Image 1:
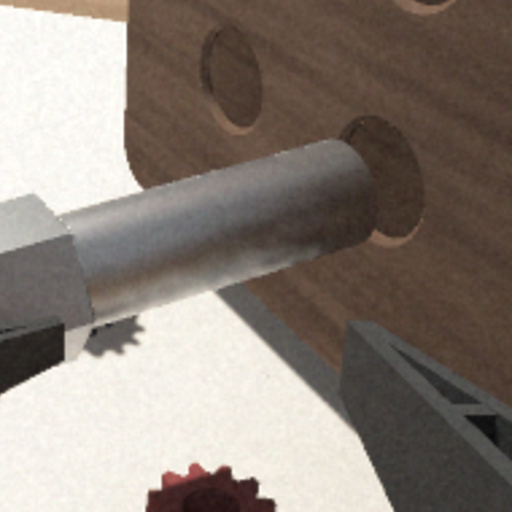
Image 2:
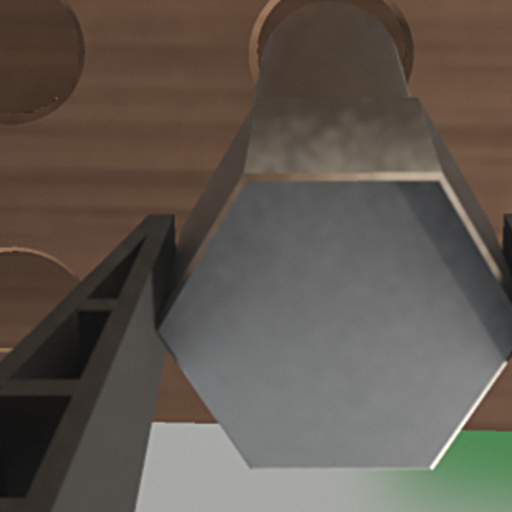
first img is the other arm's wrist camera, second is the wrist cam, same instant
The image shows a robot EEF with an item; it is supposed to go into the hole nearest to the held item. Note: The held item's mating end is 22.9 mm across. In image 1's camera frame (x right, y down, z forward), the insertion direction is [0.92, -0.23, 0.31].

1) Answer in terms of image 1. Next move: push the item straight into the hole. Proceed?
Yes. It's lined up and straight, so slide it straight in.
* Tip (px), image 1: (341, 192)
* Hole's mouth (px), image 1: (376, 181)
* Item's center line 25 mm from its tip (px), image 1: (238, 222)
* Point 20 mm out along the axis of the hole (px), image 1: (297, 202)
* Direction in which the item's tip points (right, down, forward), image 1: [0.92, -0.25, 0.29]
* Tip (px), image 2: (330, 69)
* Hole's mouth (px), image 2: (331, 55)
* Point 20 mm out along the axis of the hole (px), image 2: (332, 90)
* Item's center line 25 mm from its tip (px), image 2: (332, 114)
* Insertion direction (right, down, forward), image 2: [0.00, -0.32, 0.95]
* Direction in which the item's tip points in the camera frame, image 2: [0.00, -0.29, 0.96]
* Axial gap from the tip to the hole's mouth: 9.2 mm
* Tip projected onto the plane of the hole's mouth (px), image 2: (329, 54)
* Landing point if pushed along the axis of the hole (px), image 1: (377, 182)
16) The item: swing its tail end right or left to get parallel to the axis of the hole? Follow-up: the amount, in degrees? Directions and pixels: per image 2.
0°
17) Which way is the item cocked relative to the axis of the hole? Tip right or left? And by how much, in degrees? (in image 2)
0°
